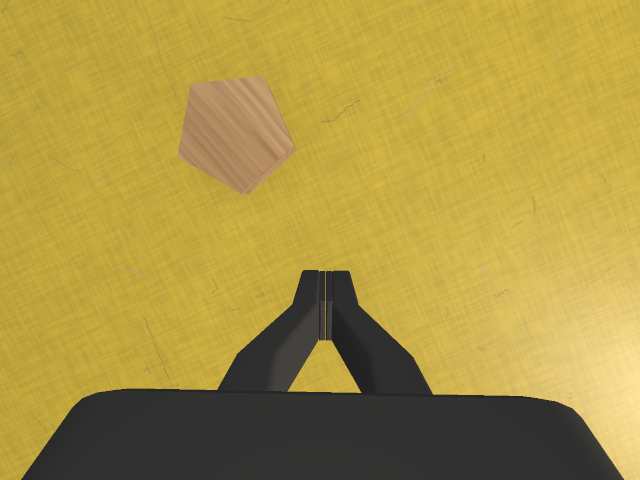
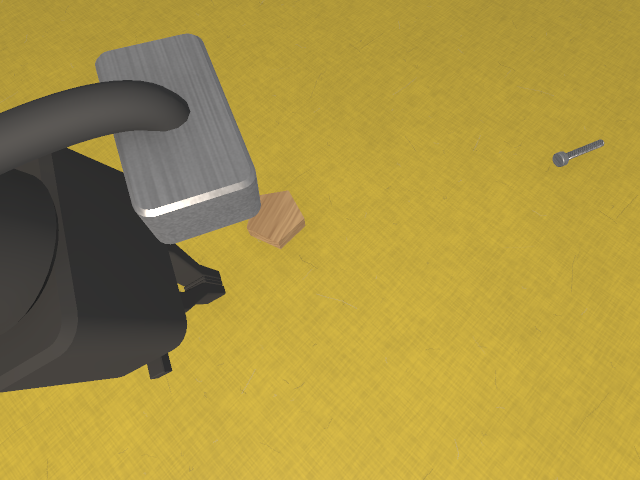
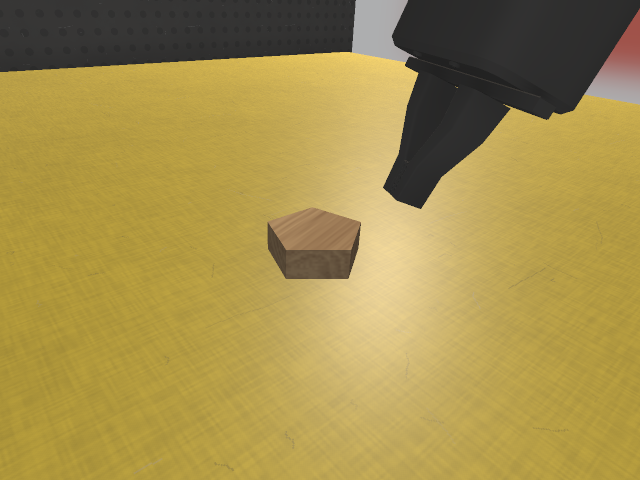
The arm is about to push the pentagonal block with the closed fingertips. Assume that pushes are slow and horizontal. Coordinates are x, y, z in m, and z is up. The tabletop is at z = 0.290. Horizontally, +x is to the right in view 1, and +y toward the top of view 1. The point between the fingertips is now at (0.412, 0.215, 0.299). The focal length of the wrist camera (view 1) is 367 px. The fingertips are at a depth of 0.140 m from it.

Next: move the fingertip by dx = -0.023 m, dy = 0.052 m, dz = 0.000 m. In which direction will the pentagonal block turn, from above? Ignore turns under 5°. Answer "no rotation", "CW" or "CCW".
CCW
